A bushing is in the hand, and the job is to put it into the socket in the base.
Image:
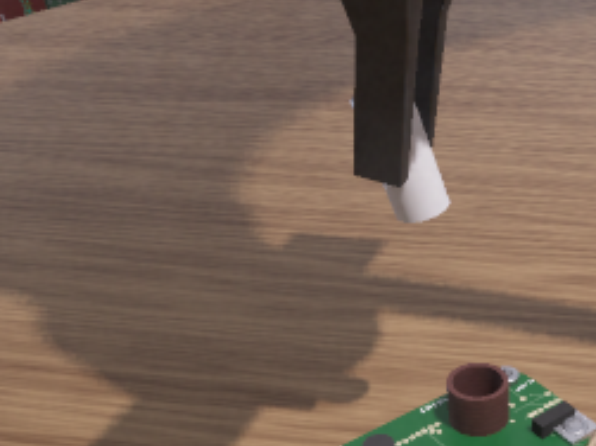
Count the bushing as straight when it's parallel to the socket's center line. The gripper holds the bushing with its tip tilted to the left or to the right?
The tip is tilted to the right.

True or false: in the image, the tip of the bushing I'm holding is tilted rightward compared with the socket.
True

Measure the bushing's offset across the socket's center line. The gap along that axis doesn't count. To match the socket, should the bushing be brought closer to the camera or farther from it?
Closer

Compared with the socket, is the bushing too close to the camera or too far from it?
Too far
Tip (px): (422, 208)
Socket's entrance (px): (477, 381)
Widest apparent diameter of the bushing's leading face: 55 px
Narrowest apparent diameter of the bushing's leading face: 23 px
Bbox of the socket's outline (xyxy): [452, 366, 502, 396]
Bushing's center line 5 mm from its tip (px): (414, 186)
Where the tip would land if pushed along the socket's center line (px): (434, 373)
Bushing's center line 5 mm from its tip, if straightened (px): (421, 186)
